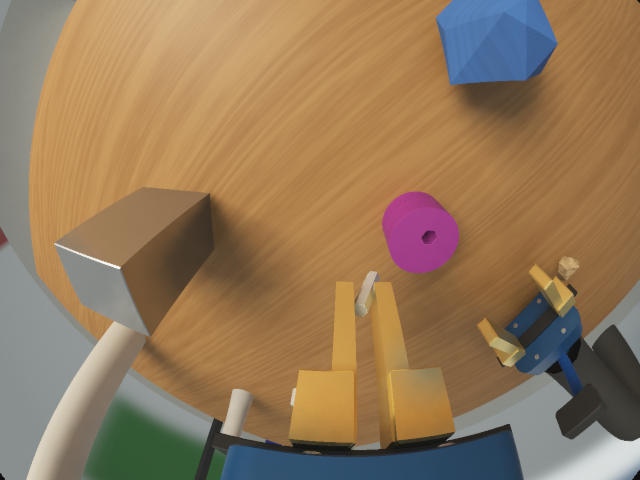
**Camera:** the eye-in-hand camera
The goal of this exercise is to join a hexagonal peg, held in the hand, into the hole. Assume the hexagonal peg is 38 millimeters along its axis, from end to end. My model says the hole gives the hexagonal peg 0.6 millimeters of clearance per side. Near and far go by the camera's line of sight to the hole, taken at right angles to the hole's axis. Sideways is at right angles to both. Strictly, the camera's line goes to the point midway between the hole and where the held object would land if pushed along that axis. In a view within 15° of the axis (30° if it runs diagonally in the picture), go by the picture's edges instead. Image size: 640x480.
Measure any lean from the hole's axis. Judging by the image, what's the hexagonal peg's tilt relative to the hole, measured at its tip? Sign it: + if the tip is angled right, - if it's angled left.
11°
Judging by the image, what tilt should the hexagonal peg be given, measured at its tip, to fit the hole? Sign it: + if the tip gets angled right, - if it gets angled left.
-11°
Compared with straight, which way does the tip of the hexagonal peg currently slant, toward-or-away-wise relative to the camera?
Away from the camera
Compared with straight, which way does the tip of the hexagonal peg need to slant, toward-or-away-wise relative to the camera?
Toward the camera
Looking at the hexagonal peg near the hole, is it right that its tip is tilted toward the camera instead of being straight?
No
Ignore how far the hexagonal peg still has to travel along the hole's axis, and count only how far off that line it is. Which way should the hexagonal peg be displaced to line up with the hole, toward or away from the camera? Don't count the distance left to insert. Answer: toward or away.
toward
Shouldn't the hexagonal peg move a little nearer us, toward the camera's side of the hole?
Yes
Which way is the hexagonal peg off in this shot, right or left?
It's off to the left.
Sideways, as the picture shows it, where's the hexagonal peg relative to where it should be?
Too far left
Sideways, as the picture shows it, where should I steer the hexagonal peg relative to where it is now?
Further right
